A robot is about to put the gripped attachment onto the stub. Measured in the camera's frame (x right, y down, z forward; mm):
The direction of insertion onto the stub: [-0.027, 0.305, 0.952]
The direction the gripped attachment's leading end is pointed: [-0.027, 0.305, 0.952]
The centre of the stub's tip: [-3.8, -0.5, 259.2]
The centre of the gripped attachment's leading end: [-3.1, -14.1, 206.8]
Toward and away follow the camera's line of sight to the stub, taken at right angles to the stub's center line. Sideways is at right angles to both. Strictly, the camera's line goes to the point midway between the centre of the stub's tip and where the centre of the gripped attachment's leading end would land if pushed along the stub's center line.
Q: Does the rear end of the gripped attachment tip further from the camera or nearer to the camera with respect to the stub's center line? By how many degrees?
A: 0.0°
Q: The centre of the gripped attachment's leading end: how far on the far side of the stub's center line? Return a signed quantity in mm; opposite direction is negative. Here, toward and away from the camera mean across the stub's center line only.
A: -3
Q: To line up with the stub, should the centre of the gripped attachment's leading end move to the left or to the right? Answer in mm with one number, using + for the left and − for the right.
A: -1
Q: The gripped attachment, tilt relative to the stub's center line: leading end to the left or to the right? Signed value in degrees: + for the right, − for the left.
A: 0.0
